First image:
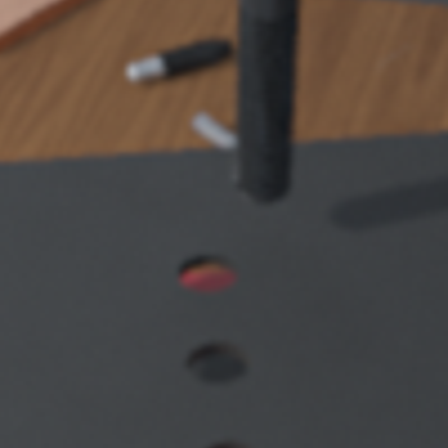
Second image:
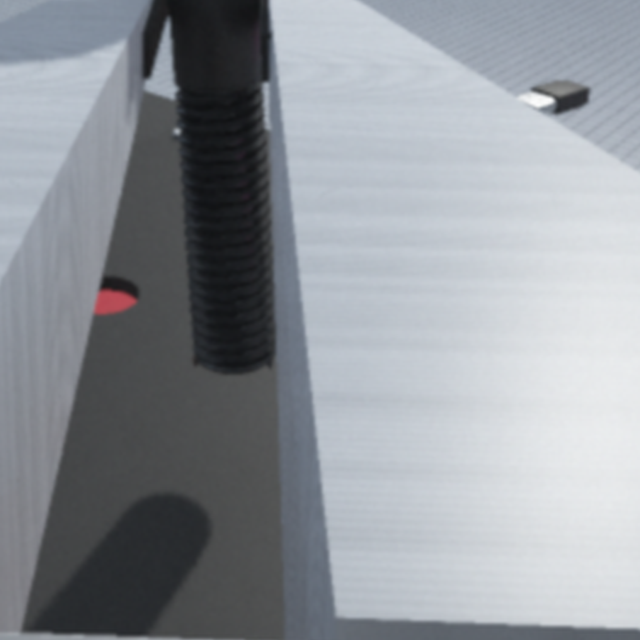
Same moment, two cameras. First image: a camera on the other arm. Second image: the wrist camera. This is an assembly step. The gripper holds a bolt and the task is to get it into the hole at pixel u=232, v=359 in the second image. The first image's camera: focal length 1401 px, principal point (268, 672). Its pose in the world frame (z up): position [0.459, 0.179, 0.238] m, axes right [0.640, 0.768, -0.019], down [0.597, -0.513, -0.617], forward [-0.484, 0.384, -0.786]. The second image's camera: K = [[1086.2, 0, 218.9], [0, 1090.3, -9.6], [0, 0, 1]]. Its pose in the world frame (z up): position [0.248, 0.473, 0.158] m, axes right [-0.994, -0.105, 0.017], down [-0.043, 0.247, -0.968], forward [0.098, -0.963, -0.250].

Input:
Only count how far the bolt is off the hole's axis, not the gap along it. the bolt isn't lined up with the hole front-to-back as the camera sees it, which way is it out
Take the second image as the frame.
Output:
forward, toward the camera
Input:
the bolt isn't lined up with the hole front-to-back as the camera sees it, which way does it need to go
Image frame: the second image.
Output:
back, away from the camera
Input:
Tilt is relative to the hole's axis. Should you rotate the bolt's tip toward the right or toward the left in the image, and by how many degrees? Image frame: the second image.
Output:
Toward the left, 4°
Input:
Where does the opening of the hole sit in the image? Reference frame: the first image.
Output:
(208, 272)
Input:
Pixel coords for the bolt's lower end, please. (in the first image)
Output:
(263, 187)
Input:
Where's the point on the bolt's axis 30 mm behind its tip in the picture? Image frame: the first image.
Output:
(267, 51)
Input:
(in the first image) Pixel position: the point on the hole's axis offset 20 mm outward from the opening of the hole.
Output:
(203, 187)
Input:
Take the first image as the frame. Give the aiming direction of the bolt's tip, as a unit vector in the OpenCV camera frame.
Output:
[-0.03, 0.57, 0.82]
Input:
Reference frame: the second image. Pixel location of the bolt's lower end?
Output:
(235, 351)
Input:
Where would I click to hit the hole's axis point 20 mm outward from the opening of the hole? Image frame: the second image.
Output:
(235, 241)
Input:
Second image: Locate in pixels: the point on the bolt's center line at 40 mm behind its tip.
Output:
(218, 75)
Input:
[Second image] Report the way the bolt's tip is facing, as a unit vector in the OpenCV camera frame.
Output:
[0.06, 0.97, 0.24]
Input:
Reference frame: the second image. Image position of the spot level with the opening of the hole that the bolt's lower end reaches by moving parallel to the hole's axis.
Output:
(233, 428)
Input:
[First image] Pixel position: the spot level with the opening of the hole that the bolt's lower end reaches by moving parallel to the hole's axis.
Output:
(264, 237)
